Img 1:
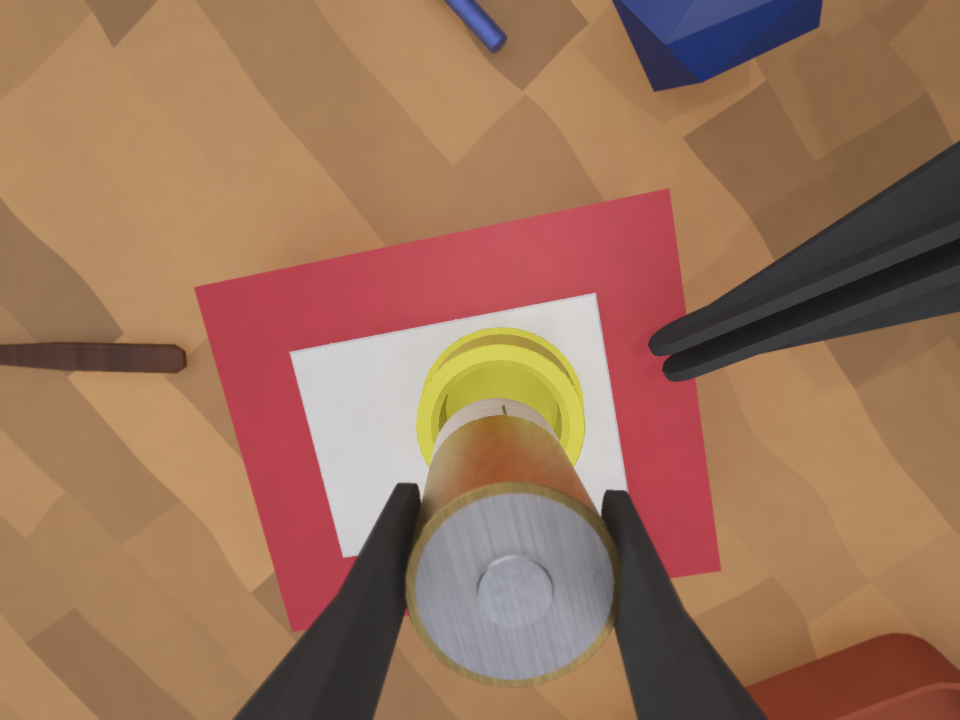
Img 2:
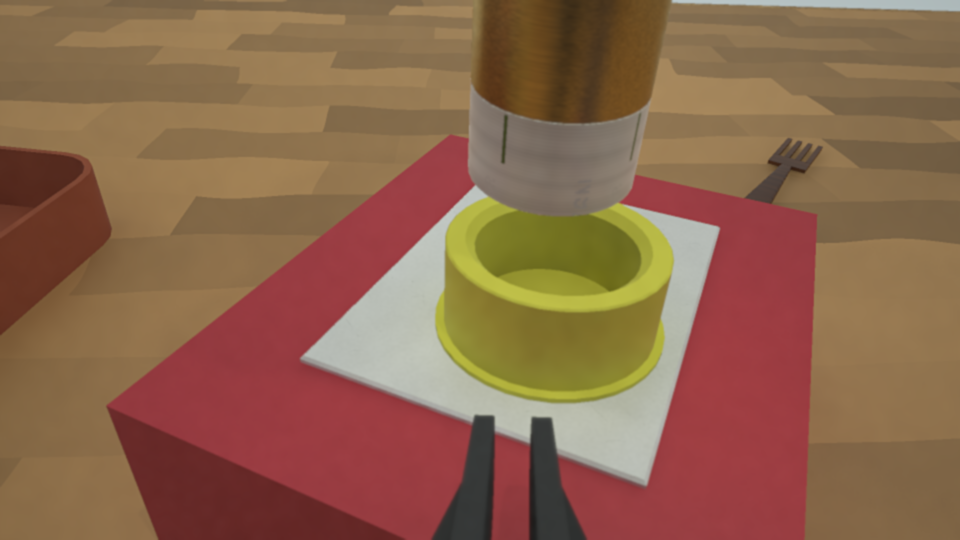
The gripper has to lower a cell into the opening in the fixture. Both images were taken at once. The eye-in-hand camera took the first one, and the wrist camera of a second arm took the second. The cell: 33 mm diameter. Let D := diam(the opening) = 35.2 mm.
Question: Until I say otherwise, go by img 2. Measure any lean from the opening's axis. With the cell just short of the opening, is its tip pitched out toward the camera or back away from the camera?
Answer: Back away from the camera
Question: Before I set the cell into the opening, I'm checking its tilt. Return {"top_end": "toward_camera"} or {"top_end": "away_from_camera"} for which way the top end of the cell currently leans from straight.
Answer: {"top_end": "toward_camera"}
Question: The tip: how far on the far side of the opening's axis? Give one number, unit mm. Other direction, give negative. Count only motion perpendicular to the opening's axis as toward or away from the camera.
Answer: 2
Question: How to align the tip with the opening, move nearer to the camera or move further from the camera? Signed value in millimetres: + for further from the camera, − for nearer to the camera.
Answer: -2
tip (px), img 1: (496, 460)
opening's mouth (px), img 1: (499, 428)
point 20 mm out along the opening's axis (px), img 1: (497, 453)
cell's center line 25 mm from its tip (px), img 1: (501, 497)
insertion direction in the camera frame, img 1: [0.06, -0.18, 0.98]
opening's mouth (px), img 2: (558, 240)
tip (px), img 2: (550, 170)
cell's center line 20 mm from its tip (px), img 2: (561, 75)
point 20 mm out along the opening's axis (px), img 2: (569, 152)
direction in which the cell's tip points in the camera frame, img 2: [-0.03, 0.77, 0.63]
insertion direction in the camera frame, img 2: [-0.04, 0.83, 0.56]
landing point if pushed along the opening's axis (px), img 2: (543, 233)
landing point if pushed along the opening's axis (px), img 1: (498, 441)
